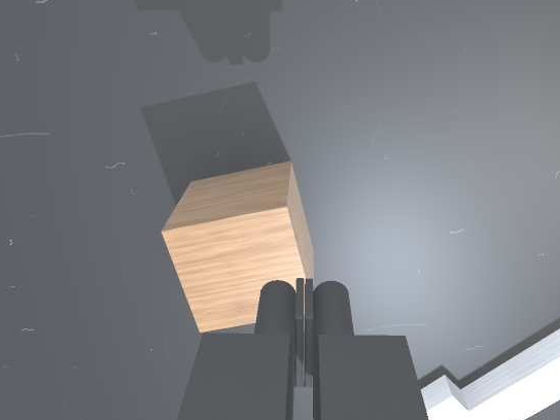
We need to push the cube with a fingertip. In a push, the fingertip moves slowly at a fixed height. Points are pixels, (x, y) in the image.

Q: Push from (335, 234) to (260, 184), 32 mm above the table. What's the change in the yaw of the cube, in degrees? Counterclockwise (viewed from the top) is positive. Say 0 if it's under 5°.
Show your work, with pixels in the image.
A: In the image, it goes mostly left.
The center of mass is at (248, 241). Projected to the push's height, it's at (245, 251).
The push's line passes above the center of mass.
Pushing left, above the center of mass, turns it counterclockwise.
Answer: 33
